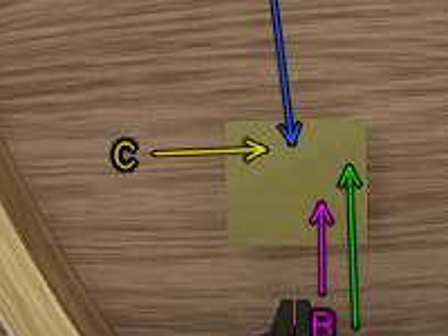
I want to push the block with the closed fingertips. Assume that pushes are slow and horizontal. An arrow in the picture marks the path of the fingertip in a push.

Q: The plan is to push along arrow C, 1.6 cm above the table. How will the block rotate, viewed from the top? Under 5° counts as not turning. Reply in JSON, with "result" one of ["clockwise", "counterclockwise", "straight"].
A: {"result": "clockwise"}
